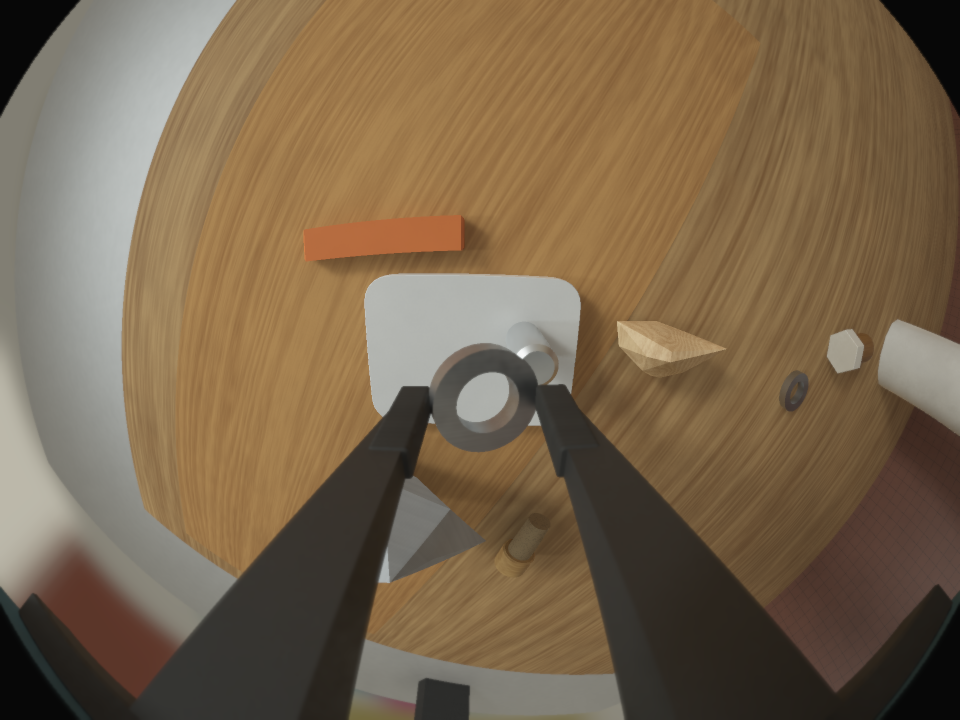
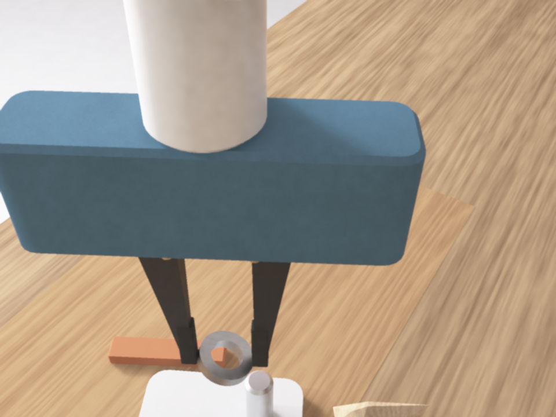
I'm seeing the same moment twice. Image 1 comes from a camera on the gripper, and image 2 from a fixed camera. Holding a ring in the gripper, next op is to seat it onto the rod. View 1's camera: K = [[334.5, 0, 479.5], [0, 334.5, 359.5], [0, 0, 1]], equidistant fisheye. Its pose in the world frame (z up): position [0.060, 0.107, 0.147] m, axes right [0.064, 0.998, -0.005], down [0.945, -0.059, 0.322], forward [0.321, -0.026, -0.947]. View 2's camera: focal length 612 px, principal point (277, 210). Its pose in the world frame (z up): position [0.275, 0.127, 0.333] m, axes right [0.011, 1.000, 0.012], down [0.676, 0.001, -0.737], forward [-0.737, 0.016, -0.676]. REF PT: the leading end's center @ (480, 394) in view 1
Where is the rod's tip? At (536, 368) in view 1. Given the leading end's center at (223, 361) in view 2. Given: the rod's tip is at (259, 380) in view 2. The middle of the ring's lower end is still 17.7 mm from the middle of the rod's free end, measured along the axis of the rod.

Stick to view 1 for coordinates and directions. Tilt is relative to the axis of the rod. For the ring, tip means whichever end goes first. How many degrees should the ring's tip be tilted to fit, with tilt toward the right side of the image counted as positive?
19°

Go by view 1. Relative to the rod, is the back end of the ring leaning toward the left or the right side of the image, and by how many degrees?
Toward the right side, 19 degrees

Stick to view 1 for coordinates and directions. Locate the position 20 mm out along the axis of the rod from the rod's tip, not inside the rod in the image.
(548, 394)

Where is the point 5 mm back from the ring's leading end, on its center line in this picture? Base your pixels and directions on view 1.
(486, 401)

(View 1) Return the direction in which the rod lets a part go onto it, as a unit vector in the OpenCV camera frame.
[0.01, -0.32, 0.95]

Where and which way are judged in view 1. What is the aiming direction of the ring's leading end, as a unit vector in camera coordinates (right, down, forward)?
[-0.32, -0.28, 0.90]

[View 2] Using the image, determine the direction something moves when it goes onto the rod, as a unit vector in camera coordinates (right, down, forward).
[-0.01, 0.74, 0.68]

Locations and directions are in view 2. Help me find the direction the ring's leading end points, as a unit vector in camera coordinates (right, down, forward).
[-0.34, 0.70, 0.63]

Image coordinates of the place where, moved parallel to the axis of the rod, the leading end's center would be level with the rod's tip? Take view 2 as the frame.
(225, 380)

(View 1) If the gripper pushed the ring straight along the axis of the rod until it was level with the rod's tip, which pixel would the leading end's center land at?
(480, 371)
